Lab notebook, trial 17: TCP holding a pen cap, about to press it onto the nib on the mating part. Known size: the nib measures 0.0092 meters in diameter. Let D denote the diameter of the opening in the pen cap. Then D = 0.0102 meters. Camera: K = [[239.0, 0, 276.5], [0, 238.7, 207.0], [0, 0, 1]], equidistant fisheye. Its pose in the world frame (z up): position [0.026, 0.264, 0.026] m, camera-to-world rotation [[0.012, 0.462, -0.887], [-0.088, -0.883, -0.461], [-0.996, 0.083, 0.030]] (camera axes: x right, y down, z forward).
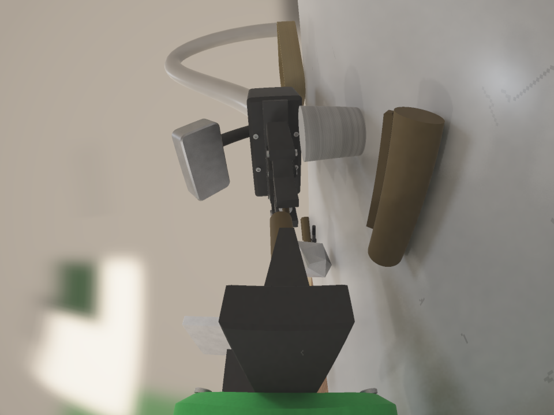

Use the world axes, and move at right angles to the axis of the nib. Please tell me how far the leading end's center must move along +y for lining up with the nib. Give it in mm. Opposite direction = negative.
0
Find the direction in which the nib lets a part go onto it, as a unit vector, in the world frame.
[-0.98, 0.19, 0.05]
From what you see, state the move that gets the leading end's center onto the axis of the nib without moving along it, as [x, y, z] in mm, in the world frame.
[-0.3, -0.5, -4.1]
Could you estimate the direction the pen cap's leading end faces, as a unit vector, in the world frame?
[-0.99, 0.13, 0.02]
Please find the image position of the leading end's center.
[280, 219]
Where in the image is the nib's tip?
[287, 219]
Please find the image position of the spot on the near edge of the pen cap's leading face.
[279, 211]
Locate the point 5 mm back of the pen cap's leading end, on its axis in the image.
[281, 225]
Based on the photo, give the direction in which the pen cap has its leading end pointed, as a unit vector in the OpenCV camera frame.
[-0.04, -0.57, 0.82]
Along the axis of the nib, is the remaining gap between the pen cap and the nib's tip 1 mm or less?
Yes
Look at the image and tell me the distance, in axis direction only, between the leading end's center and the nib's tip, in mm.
1 mm
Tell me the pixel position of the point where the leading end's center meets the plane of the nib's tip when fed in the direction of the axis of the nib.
[280, 219]
